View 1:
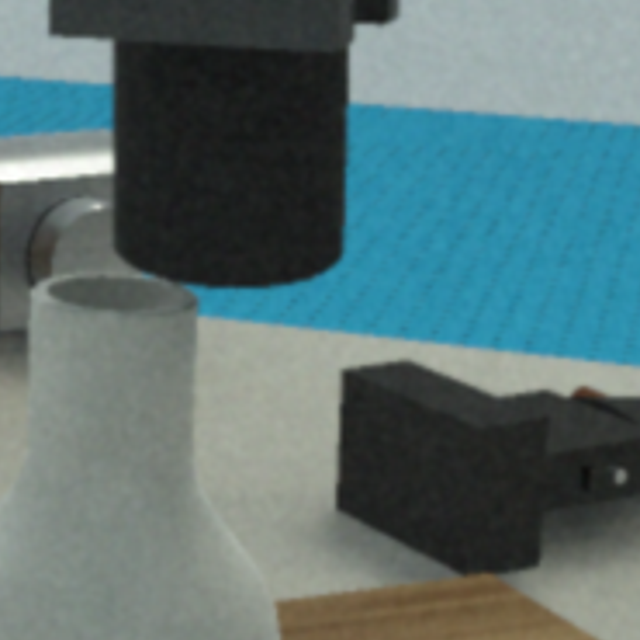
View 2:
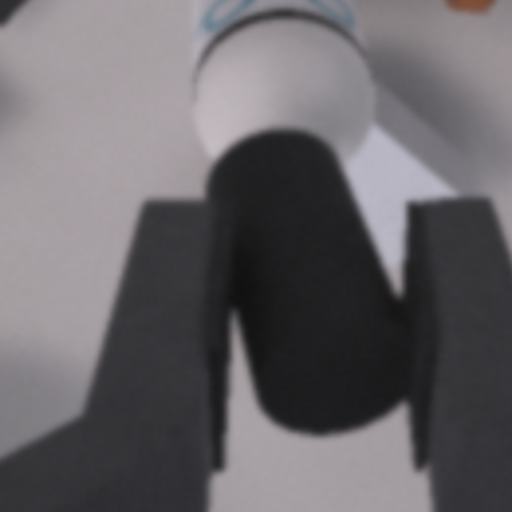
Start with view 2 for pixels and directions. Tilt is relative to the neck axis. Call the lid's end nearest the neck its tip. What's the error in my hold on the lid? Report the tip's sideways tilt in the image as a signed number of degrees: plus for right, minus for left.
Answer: -7°
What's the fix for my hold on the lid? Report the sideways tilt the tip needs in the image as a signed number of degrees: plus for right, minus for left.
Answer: 7°
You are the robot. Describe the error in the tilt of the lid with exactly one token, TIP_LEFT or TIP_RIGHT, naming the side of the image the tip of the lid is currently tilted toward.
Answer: TIP_LEFT
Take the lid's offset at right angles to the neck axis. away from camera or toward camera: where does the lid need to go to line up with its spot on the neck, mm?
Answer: away from camera, 7 mm
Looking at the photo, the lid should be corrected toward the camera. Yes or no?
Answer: No
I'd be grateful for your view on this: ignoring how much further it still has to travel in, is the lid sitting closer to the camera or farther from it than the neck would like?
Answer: closer
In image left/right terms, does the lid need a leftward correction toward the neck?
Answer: No
